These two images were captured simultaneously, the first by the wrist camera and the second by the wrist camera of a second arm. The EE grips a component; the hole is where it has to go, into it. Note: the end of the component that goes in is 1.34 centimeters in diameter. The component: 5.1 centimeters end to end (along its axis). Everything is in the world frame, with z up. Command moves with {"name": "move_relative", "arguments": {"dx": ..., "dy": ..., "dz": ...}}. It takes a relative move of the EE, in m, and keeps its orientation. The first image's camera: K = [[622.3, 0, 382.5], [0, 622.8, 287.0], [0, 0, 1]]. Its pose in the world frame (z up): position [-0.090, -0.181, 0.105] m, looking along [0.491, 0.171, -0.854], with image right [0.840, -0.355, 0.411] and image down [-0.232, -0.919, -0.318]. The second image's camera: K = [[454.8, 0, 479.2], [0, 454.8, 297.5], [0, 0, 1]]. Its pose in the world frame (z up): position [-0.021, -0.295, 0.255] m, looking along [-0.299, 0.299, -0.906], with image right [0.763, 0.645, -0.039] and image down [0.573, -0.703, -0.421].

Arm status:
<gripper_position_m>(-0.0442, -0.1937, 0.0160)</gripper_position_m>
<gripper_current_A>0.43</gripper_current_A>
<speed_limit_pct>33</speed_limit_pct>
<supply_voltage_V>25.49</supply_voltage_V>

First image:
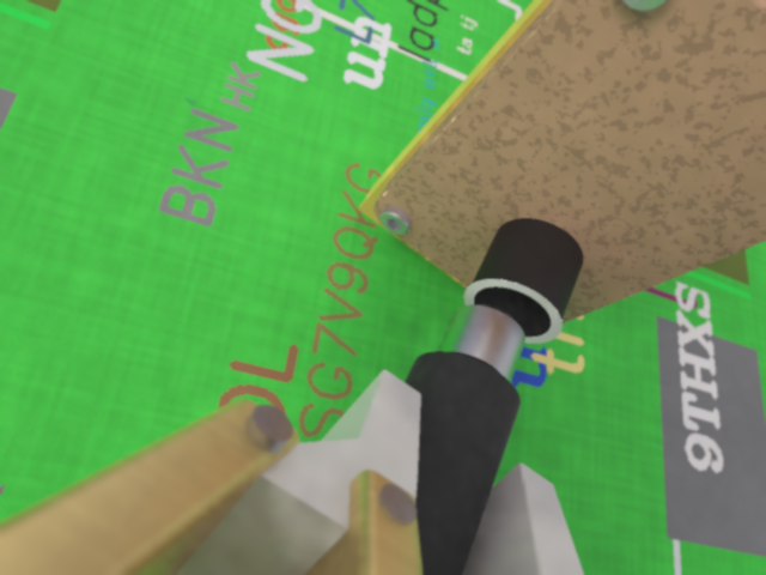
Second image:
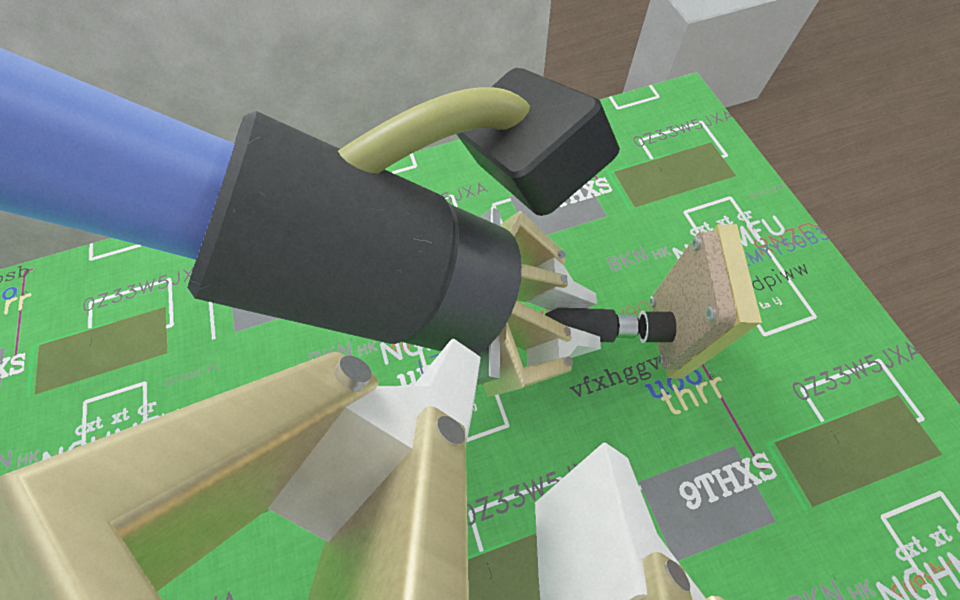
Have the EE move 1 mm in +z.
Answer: {"name": "move_relative", "arguments": {"dx": 0.0000, "dy": 0.0000, "dz": 0.0010}}
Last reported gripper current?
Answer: 0.43 A
